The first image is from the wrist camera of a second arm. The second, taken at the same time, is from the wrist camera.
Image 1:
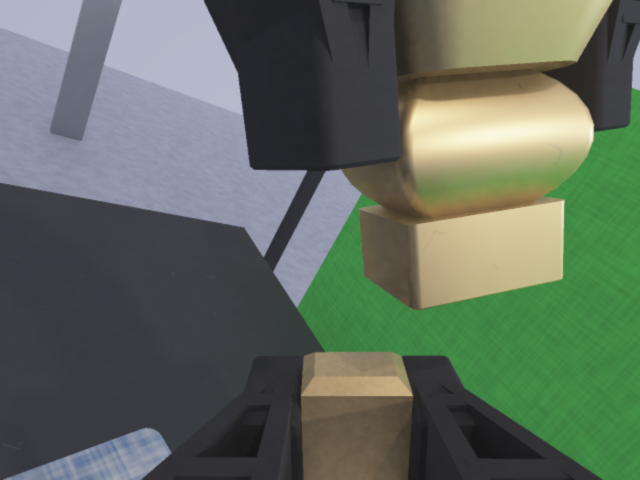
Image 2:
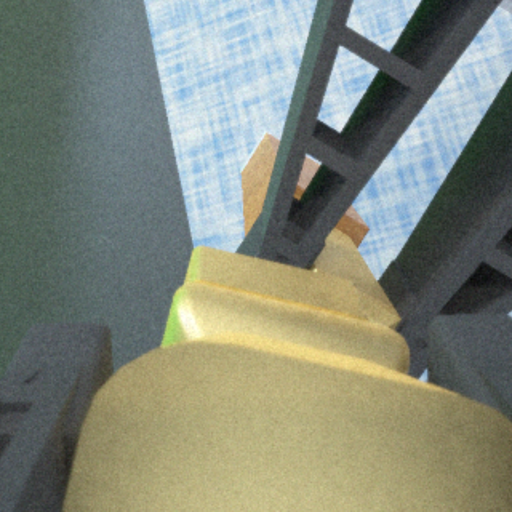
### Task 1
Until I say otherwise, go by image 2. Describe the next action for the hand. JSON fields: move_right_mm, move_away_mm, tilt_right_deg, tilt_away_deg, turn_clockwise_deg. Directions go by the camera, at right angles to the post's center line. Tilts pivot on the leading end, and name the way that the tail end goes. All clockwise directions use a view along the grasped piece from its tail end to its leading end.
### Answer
{"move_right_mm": 12.1, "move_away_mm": 9.8, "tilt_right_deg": 1, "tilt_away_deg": -7, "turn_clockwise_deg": 17}

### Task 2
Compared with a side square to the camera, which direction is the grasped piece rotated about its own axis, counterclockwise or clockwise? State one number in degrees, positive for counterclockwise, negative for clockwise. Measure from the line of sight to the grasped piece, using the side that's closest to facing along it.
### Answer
-20

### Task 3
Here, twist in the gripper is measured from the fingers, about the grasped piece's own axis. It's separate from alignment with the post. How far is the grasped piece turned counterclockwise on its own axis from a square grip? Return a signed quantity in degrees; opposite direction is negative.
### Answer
-15

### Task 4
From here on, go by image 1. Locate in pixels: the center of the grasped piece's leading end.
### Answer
(456, 277)

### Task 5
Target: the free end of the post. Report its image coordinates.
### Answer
(354, 363)

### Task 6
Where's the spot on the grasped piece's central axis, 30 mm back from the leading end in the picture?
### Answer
(449, 70)

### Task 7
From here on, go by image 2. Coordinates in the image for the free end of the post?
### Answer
(343, 324)

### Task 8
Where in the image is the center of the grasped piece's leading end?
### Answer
(260, 316)

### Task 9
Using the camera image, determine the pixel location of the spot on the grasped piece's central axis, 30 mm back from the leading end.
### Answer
(275, 458)

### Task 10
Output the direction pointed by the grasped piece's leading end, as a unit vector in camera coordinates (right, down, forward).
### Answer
[0.02, -0.23, 0.97]

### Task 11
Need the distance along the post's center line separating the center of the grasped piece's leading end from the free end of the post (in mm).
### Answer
14 mm

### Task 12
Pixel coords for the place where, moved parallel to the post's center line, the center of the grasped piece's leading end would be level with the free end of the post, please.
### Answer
(257, 285)

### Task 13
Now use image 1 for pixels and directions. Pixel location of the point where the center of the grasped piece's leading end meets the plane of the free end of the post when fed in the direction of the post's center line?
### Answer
(449, 356)

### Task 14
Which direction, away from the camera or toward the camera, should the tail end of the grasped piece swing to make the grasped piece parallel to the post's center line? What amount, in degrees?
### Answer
toward, 5 degrees

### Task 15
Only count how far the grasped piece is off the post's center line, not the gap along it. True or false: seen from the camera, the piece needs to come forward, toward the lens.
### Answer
True

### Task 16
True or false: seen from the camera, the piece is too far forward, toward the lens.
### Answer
False
